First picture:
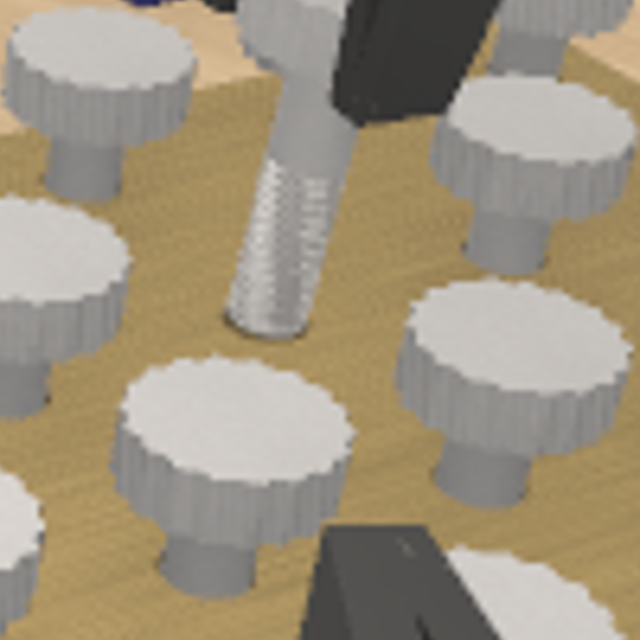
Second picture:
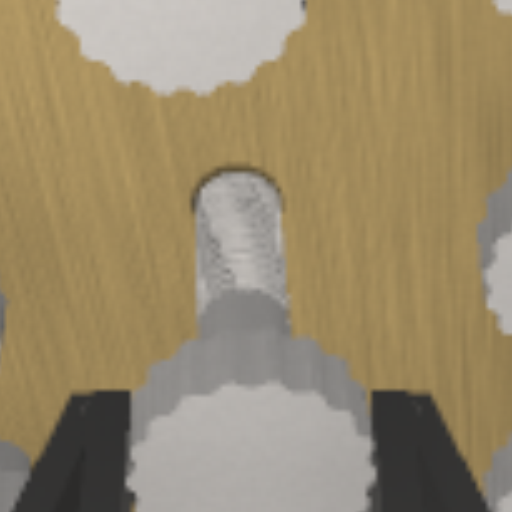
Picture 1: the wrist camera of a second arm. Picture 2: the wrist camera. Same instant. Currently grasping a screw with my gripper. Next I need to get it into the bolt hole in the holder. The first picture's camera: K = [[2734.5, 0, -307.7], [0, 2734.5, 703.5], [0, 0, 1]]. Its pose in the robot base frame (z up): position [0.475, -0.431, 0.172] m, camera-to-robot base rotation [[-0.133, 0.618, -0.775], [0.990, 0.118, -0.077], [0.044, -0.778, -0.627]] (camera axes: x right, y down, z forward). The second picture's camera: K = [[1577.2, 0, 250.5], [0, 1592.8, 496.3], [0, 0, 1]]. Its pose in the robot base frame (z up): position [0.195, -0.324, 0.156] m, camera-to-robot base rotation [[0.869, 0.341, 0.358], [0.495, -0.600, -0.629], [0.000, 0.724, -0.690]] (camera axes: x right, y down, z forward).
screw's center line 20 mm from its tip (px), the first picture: (314, 133)
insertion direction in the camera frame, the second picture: [0.00, -0.72, 0.69]
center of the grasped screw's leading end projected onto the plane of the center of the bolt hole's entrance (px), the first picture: (265, 320)
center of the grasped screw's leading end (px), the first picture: (265, 317)
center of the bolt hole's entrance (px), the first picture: (265, 320)

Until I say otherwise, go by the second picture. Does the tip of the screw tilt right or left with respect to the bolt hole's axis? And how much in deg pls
2 deg left

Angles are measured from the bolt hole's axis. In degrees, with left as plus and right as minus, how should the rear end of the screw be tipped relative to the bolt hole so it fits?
+2°
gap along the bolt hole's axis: 0 mm
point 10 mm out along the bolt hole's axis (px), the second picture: (236, 271)
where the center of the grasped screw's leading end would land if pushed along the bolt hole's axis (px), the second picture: (237, 204)
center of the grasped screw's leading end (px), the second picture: (237, 206)
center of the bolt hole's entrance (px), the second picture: (237, 203)

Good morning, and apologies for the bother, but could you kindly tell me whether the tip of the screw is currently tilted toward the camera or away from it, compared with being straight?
Away

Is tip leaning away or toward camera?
away
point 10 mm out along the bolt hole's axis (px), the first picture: (284, 229)

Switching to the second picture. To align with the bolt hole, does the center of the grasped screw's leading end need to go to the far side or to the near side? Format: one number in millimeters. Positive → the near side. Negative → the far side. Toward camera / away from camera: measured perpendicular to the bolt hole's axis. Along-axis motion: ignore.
0
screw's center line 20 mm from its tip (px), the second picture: (244, 343)
